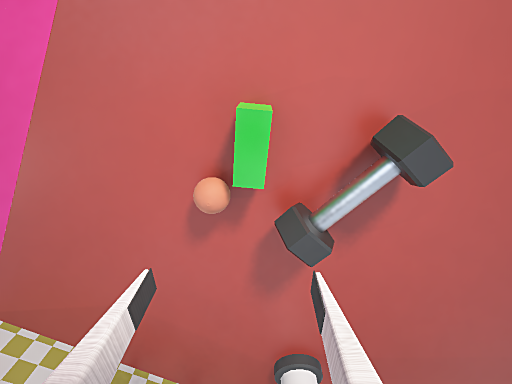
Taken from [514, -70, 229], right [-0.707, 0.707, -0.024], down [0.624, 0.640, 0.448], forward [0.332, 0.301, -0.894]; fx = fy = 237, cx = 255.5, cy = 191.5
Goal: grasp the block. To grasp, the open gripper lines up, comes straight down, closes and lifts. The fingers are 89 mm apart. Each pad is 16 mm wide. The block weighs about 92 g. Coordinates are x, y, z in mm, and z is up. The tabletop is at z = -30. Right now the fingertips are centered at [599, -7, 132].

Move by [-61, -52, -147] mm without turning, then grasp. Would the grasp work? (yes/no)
yes

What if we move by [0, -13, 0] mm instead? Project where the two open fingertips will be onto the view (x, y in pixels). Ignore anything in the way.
[134, 265] and [296, 268]

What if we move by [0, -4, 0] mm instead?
[148, 274] and [307, 277]

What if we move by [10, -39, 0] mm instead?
[82, 249] and [249, 251]

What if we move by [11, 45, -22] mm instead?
[210, 295] and [334, 298]

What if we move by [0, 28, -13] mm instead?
[198, 285] and [335, 287]

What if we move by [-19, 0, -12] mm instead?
[180, 247] and [333, 249]

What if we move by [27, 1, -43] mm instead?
[158, 253] and [274, 255]

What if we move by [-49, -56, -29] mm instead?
[141, 135] and [307, 135]
